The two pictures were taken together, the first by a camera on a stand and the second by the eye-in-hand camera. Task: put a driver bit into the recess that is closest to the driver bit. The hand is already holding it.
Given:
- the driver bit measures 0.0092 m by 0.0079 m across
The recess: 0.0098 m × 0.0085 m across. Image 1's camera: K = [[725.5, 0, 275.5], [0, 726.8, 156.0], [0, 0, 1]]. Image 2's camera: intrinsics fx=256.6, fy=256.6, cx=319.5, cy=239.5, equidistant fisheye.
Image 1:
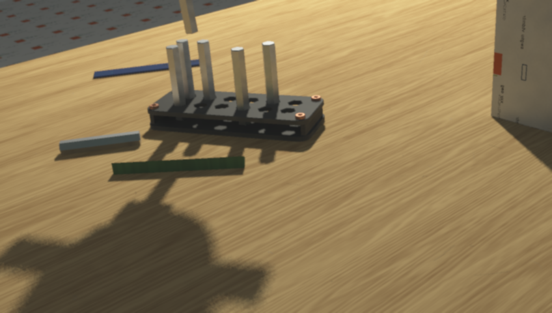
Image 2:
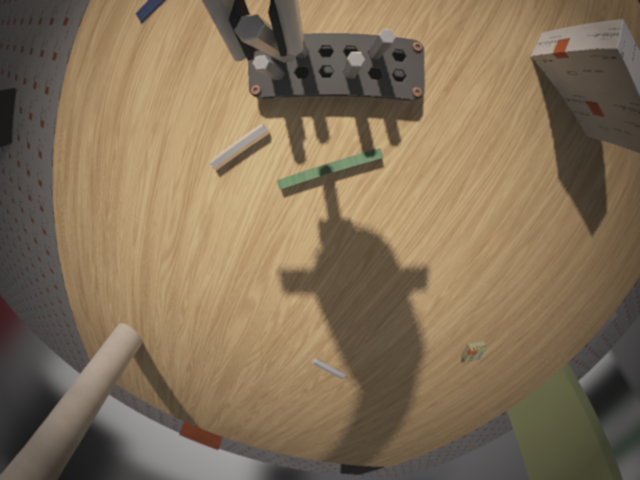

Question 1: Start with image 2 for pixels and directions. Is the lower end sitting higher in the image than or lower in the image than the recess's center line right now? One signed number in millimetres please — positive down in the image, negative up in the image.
-1

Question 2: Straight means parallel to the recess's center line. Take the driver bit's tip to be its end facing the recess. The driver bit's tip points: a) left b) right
b

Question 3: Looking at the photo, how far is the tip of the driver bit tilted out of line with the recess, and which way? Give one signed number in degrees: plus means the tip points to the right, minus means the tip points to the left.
2.6°
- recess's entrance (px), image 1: [200, 105]
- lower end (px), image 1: [191, 32]
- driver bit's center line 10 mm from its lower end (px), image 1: [188, 17]
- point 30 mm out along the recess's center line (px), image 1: [195, 61]
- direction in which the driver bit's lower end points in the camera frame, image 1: [0.14, 0.88, 0.45]
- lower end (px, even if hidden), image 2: [288, 54]
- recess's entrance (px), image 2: [301, 72]
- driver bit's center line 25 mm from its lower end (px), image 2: [273, 43]
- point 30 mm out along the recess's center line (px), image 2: [294, 63]
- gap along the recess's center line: 49 mm
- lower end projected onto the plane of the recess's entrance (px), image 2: [301, 71]
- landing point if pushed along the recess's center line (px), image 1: [201, 104]
